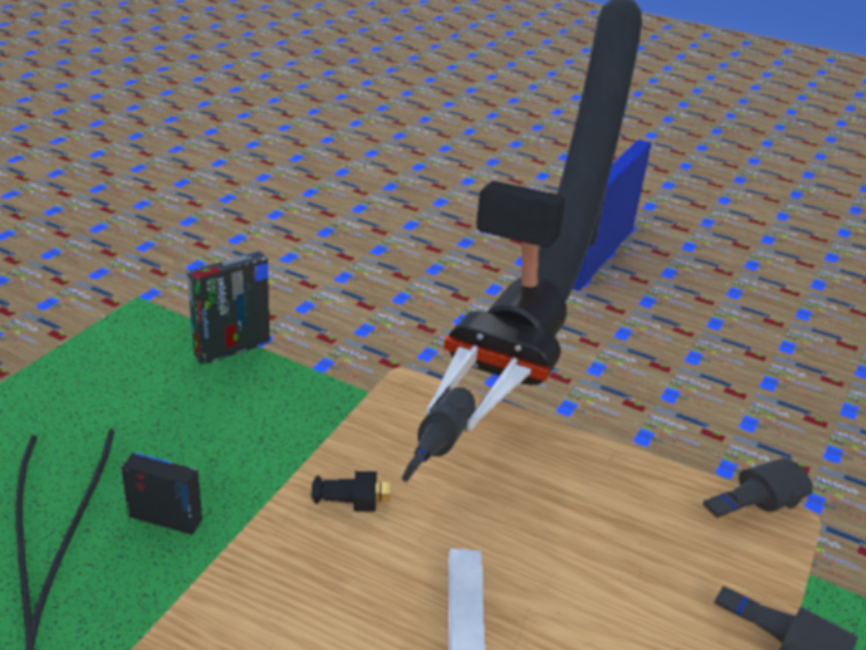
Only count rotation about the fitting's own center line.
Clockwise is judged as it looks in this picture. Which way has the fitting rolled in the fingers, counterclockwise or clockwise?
Clockwise
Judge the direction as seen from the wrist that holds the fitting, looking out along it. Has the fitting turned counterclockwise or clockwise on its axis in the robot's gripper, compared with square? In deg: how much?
16° counterclockwise
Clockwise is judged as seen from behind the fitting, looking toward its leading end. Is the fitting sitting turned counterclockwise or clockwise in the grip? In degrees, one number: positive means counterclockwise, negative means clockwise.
16
